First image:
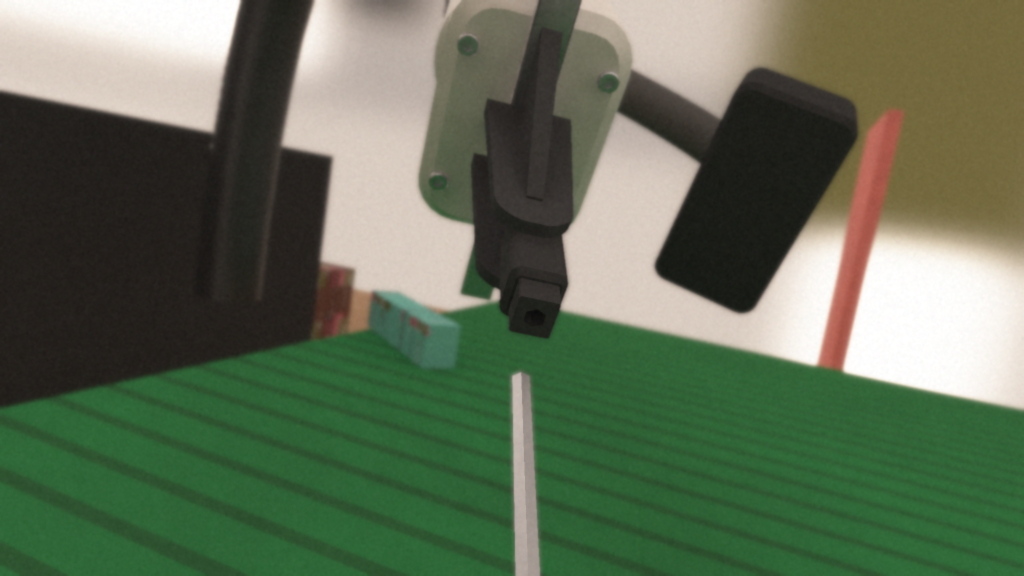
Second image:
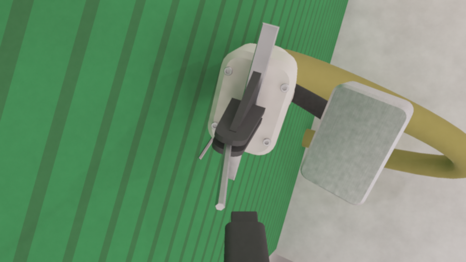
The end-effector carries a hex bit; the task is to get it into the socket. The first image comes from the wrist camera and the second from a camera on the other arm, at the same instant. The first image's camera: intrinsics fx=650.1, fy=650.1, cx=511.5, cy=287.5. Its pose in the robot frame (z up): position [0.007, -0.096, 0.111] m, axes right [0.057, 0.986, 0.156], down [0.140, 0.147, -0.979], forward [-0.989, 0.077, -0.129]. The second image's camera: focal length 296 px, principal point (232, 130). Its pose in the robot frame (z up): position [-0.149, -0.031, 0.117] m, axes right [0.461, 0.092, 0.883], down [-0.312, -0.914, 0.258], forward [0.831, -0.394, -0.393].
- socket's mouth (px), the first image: (534, 318)
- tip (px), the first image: (520, 378)
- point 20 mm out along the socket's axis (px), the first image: (539, 417)
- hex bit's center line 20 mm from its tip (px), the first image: (524, 487)
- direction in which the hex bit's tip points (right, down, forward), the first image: [-0.01, -0.54, 0.84]
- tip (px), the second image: (219, 206)
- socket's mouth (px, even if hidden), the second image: (243, 220)
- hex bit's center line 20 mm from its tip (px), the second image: (224, 170)
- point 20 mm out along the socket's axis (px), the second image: (241, 178)
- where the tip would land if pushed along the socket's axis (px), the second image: (218, 221)
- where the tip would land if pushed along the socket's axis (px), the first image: (520, 350)

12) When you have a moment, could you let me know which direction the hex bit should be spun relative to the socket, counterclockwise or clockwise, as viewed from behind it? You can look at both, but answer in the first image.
Clockwise

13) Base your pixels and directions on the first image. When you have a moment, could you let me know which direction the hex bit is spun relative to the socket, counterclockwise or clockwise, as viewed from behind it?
Counterclockwise

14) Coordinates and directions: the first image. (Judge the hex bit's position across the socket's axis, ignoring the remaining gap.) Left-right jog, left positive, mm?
-2.4 mm

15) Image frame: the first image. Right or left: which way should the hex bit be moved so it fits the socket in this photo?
right

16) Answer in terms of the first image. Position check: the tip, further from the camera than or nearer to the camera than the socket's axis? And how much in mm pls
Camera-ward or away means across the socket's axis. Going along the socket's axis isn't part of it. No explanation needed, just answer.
further, 6.4 mm

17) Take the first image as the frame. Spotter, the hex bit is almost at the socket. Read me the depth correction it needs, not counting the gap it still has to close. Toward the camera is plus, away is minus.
+6.4 mm

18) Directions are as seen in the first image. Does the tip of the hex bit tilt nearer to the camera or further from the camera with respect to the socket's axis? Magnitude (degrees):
further, 3°

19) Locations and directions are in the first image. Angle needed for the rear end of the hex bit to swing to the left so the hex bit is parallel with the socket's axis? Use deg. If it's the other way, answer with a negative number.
1
